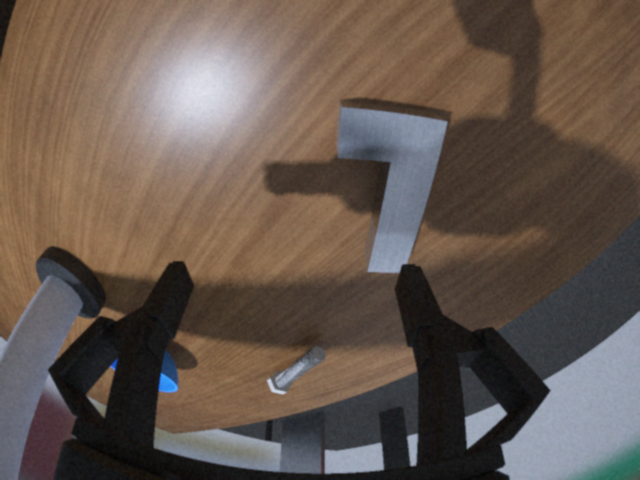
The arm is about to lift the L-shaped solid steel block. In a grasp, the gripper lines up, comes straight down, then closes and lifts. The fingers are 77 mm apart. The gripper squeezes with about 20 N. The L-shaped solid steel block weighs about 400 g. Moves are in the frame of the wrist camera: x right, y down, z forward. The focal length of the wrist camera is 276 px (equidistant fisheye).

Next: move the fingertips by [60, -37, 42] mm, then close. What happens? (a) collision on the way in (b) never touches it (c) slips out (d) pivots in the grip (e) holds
e
